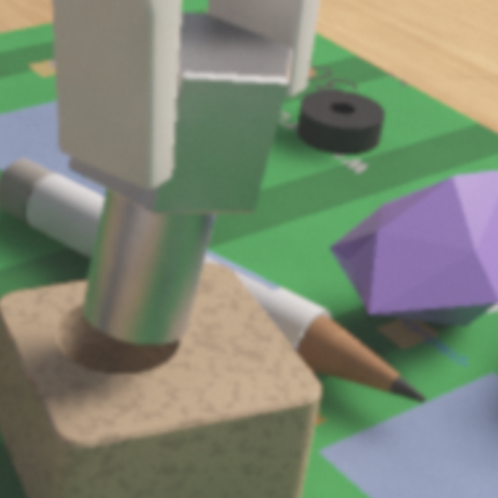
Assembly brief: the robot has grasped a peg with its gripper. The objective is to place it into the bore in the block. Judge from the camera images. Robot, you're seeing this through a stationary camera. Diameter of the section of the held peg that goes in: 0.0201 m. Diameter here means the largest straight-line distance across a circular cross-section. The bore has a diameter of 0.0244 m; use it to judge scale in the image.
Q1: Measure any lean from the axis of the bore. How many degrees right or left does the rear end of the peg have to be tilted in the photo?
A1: 7° left.

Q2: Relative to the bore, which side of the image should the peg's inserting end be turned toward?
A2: Right

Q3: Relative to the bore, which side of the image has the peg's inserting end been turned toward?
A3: Left

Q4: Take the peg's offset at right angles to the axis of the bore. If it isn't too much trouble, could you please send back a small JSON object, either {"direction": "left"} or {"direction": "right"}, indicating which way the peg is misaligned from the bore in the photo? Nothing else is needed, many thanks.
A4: {"direction": "right"}

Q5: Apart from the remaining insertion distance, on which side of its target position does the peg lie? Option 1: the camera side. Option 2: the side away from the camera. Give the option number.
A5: 1

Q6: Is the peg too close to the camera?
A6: Yes.

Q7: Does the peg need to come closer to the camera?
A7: No.

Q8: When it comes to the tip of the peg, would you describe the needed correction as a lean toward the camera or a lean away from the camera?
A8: Away
